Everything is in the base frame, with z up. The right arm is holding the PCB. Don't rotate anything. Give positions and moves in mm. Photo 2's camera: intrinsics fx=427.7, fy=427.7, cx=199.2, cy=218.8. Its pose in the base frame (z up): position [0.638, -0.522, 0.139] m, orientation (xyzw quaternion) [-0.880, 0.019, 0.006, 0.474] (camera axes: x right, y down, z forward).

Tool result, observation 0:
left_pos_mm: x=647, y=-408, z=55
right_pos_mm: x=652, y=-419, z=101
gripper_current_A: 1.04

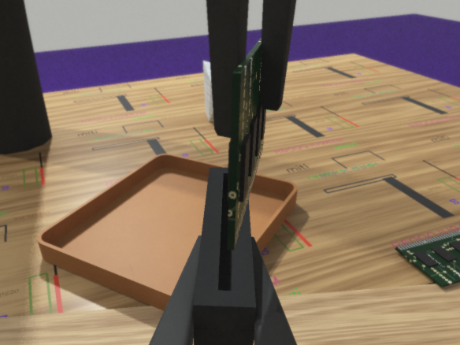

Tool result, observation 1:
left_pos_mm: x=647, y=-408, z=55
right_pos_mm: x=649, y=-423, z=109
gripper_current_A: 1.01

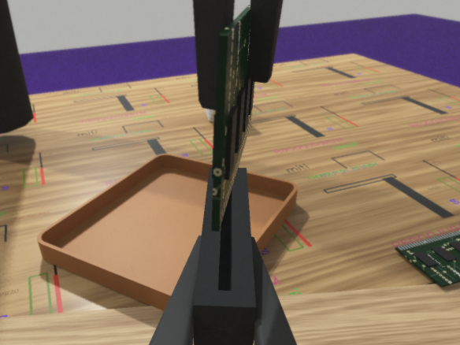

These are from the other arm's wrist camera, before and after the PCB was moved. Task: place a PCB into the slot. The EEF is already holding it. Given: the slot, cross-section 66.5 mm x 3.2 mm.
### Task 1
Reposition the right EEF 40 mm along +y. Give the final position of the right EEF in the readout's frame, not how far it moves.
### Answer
x=649, y=-383, z=109
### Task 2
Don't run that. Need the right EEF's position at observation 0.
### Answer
x=652, y=-419, z=101
